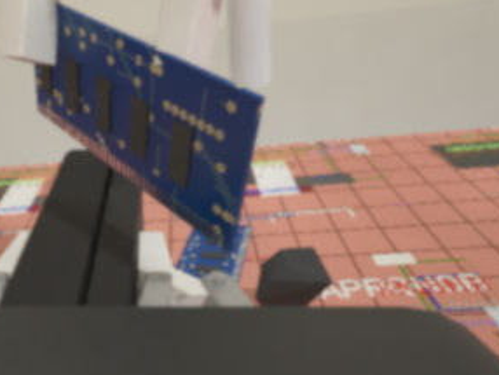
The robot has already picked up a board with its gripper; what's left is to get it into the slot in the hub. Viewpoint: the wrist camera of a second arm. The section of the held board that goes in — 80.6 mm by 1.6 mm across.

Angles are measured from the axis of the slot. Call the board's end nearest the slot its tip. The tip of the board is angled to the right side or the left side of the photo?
It is angled to the left side.
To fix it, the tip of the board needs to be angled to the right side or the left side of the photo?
It needs to be angled to the right side.
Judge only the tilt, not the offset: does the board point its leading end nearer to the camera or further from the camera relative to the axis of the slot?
Further
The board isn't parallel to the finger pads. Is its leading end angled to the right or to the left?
Left
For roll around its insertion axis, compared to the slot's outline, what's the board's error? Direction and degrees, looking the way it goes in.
Counterclockwise 42°
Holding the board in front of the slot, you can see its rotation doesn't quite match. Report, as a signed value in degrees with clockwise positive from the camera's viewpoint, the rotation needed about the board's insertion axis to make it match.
+42 degrees
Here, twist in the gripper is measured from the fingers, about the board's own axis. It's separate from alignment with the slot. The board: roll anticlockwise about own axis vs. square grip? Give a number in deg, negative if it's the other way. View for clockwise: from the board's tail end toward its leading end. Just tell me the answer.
-24
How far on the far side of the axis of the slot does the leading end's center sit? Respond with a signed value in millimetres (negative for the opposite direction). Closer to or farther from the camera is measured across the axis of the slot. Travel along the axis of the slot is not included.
-1.2
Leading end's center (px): (117, 169)
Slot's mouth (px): (99, 221)
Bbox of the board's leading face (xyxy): [40, 112, 226, 250]
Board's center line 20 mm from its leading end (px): (118, 100)
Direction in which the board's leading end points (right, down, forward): [-0.06, 0.83, 0.56]
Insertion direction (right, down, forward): [0.01, 0.90, 0.44]
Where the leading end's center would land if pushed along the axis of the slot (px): (118, 222)
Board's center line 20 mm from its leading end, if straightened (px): (114, 96)
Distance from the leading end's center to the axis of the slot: 5.6 mm
